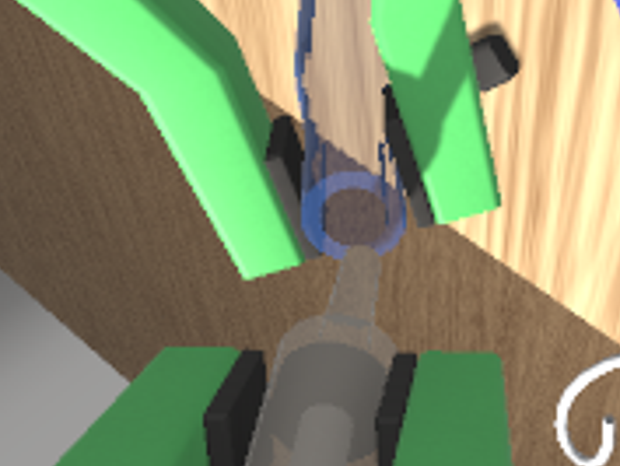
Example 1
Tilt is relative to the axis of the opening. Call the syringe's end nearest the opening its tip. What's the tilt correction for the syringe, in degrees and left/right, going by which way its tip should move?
8° left
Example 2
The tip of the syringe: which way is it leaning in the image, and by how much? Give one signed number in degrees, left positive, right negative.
-8°
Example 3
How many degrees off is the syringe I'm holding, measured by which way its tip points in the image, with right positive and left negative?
8°
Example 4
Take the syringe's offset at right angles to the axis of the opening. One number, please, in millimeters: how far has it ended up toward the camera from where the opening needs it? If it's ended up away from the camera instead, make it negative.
-5.2 mm
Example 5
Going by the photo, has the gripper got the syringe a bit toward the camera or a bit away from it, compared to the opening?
A bit away from the camera, 5.2 mm.
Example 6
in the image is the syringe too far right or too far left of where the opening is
too far right
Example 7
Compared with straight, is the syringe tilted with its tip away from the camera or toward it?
It's tilted with its tip toward the camera.
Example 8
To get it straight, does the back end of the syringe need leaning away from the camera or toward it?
Toward the camera
